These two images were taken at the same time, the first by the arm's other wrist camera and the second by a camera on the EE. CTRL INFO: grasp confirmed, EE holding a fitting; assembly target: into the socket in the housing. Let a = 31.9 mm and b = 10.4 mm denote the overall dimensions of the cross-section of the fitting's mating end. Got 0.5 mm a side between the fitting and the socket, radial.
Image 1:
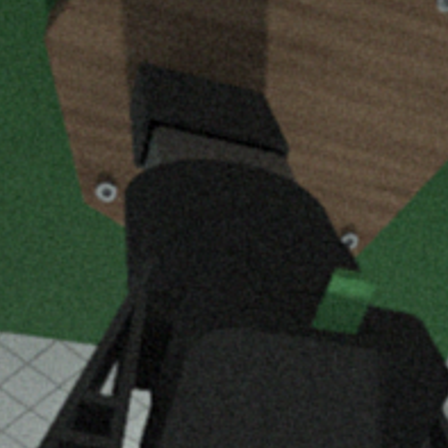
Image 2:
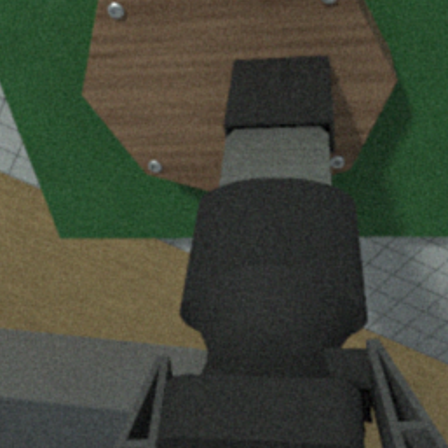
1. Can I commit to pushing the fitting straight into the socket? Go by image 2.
Yes. It's lined up and straight, so guide it straight in.
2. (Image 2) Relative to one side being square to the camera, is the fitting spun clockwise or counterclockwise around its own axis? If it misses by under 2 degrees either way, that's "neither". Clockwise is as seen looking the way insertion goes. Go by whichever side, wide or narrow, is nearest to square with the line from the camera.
Counterclockwise
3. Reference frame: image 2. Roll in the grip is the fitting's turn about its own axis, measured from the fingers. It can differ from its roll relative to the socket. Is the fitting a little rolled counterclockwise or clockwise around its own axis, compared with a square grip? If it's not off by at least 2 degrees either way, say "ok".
ok
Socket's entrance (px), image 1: [212, 156]
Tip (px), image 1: [214, 157]
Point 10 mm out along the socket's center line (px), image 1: [217, 174]
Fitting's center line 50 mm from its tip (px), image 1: [245, 266]
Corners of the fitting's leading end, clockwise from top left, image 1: [162, 127], [273, 153], [262, 186], [153, 162]
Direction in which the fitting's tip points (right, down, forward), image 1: [-0.18, -0.57, 0.80]
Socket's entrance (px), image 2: [279, 138]
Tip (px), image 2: [278, 138]
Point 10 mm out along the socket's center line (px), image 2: [278, 159]
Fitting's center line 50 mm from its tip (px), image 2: [273, 270]
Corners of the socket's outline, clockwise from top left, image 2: [227, 126], [330, 122], [331, 150], [231, 153]
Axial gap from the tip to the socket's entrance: 0.2 mm
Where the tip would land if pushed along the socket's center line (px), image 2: [278, 138]
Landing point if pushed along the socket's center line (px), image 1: [214, 157]
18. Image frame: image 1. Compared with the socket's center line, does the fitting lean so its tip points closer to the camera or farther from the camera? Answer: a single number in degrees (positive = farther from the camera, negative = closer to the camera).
0
